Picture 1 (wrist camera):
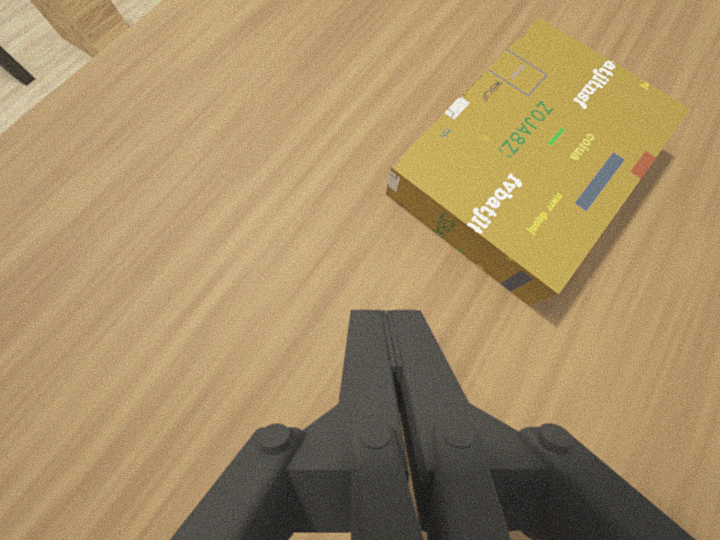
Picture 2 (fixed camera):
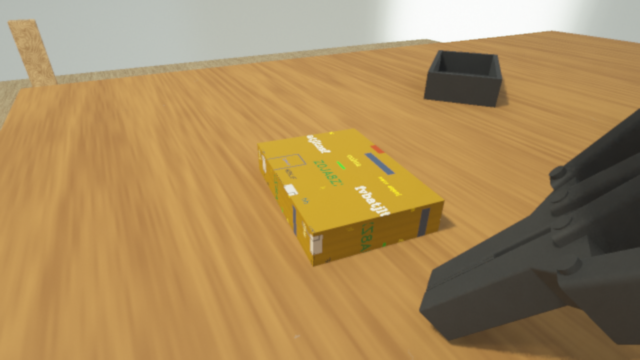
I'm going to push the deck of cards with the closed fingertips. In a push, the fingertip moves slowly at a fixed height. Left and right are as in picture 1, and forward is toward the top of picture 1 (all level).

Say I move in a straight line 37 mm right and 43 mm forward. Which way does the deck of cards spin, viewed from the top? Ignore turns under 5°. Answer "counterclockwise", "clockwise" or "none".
none

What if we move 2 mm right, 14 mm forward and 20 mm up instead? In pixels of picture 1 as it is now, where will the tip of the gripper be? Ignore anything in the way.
[400, 262]

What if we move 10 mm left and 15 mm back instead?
[351, 382]

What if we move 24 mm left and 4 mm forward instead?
[302, 315]

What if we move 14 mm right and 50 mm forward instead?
[424, 179]
